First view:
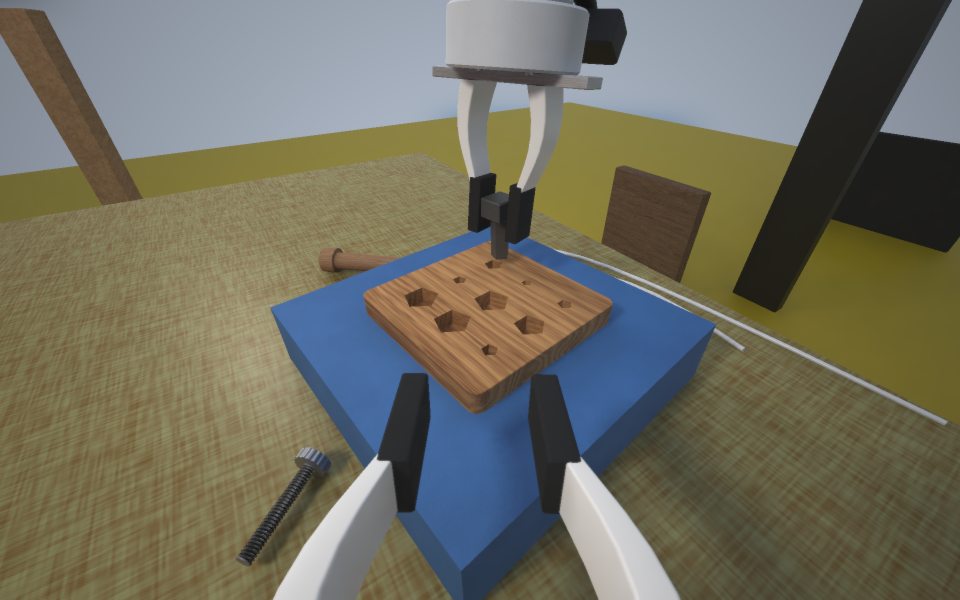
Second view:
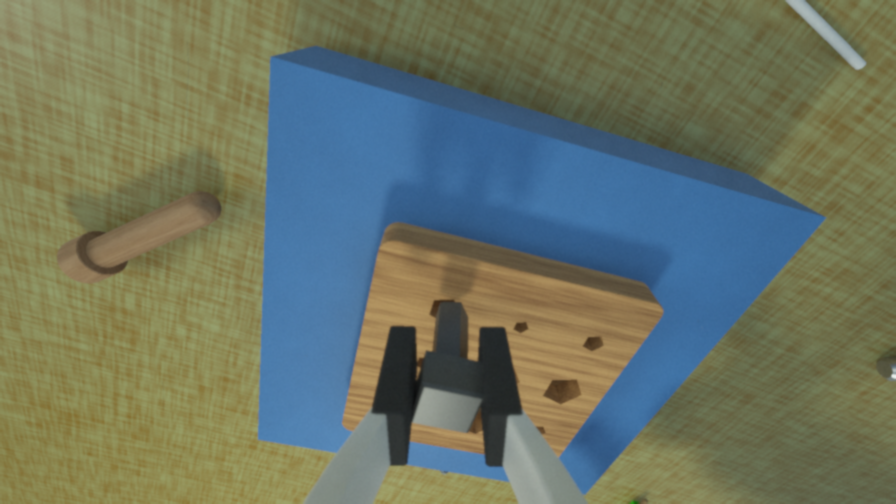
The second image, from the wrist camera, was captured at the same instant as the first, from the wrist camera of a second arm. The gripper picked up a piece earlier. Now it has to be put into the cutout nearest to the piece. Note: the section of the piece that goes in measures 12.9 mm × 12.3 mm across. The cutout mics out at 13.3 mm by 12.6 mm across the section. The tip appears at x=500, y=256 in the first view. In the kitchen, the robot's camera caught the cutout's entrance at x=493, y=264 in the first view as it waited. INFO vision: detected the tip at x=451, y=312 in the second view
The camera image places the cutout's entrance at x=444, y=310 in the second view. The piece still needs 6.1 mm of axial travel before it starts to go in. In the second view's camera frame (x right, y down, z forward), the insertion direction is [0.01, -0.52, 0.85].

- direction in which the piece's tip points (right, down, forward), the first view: [0.04, 0.82, 0.57]
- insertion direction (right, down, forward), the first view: [0.01, 0.81, 0.58]
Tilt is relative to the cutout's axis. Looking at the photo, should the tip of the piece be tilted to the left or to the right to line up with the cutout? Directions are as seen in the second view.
To the left.
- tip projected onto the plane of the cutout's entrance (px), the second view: x=451, y=302
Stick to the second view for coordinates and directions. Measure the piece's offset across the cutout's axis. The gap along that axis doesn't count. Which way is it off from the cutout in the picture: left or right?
Right
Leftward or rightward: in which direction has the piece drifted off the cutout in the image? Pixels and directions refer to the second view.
Rightward
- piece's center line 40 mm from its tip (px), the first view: x=499, y=204
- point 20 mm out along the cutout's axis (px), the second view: x=443, y=345
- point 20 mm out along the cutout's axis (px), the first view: x=494, y=240
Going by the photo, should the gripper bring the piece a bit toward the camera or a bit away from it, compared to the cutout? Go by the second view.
A bit away from the camera, 4.3 mm.
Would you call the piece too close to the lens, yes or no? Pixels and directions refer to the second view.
Yes
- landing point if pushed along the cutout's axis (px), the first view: x=500, y=263
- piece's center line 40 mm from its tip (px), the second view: x=446, y=397
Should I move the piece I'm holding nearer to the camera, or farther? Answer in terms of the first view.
I should move it nearer.
